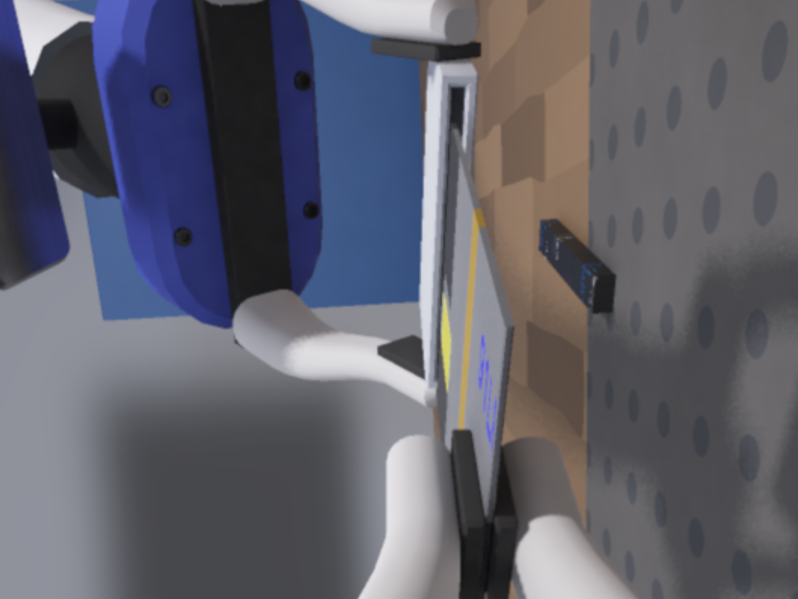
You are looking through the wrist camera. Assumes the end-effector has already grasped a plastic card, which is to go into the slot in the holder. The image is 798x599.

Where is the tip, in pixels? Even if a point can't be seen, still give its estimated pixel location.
(445, 274)

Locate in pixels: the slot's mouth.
(449, 249)

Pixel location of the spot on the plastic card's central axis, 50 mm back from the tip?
(463, 399)

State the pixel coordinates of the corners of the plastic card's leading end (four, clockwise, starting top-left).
(450, 131), (455, 131), (441, 393), (437, 392)

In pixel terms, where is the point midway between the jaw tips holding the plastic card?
(472, 465)

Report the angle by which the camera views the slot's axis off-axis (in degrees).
19°

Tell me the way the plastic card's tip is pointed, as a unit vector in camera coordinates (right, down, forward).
[0.00, -0.60, 0.80]

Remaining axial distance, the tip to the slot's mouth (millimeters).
1.1 mm

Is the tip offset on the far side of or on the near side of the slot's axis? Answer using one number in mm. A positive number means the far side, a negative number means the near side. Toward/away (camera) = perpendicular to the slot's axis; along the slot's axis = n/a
4.3

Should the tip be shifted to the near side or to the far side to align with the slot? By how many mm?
near side, 4.3 mm

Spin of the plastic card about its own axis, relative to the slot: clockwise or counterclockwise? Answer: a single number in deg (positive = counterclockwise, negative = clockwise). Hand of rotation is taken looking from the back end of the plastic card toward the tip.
0

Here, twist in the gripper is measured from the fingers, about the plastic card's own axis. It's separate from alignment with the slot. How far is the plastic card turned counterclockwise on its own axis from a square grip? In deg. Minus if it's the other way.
0

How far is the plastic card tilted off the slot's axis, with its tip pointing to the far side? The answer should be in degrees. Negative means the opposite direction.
0
